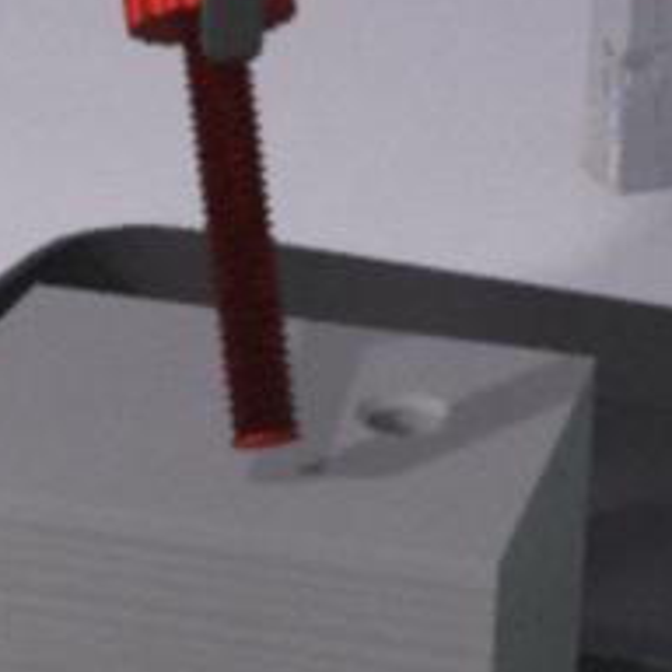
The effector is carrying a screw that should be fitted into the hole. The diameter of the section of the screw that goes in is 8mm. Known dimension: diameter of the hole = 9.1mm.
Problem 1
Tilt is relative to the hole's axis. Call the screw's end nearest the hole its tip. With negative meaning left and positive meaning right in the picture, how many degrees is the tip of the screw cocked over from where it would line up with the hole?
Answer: 10°
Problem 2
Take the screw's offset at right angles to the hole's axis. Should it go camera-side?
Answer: No.
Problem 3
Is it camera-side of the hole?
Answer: Yes.
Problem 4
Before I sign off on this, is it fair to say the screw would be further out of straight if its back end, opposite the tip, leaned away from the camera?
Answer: Yes
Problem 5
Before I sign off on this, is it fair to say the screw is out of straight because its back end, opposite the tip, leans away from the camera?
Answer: Yes
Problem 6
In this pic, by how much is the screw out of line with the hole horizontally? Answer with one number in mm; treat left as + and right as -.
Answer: +15.2 mm
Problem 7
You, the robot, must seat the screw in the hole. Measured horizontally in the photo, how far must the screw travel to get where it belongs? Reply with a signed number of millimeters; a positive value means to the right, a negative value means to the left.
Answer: +15.2 mm
